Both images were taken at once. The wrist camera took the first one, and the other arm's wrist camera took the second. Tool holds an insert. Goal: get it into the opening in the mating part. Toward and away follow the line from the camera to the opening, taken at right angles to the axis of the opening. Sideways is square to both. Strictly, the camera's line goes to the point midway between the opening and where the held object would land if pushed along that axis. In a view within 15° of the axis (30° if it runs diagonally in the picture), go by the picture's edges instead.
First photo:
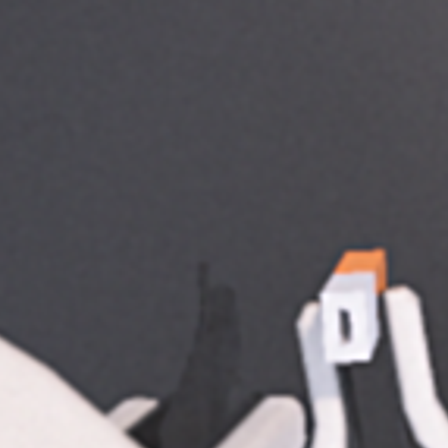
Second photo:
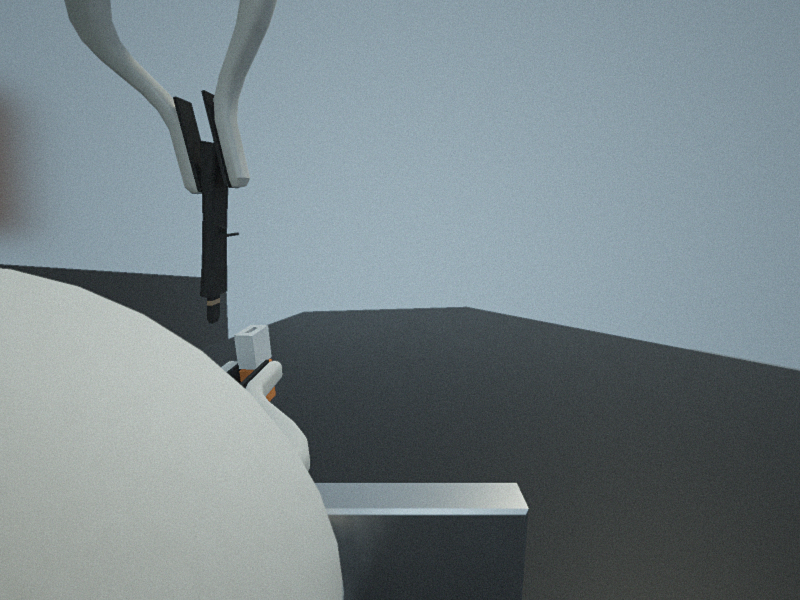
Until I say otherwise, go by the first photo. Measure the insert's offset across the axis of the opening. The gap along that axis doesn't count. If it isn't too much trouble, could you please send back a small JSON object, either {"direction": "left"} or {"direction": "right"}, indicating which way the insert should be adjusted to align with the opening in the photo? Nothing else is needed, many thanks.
{"direction": "right"}
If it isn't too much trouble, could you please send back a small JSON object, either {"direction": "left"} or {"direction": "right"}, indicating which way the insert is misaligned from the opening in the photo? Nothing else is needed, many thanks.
{"direction": "left"}
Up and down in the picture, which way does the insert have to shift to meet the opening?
Down
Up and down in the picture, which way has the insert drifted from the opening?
Up
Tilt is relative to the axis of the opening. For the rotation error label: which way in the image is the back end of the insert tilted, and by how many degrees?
Right, 10°
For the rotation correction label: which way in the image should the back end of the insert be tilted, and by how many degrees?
Left, 10°
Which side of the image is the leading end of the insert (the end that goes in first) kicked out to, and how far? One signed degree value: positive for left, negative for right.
10°
